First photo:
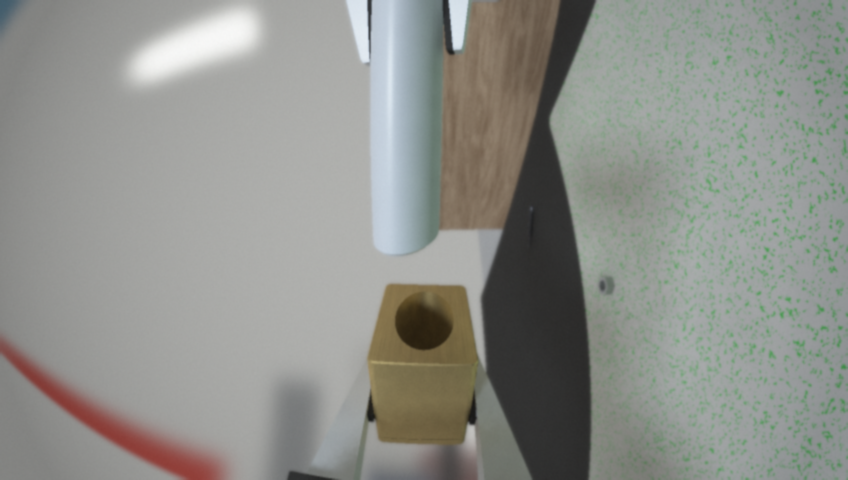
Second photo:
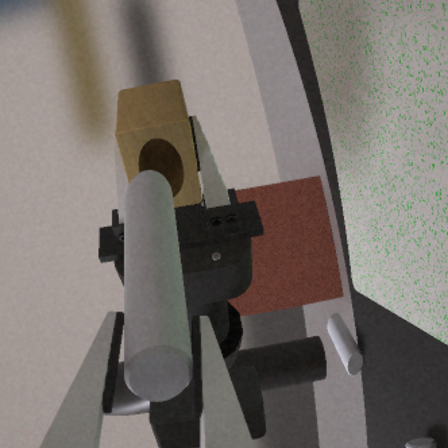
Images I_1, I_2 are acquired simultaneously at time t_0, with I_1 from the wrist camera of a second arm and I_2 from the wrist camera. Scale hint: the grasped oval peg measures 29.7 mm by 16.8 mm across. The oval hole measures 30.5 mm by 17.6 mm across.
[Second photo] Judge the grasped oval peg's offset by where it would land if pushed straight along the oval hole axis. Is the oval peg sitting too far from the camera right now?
No

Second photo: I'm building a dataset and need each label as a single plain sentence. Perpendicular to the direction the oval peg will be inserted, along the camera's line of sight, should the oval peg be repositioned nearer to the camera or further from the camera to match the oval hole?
It should be repositioned further from the camera.

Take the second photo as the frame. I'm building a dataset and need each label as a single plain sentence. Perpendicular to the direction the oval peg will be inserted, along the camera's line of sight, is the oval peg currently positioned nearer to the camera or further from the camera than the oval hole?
It is positioned nearer to the camera.

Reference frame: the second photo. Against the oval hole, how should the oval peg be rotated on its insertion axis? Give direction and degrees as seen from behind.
Anticlockwise 12°

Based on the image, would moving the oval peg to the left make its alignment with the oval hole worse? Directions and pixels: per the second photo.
Yes

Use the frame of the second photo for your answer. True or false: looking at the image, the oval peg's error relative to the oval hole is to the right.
False

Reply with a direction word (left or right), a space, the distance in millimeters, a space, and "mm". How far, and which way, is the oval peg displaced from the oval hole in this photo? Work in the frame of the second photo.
left 6 mm
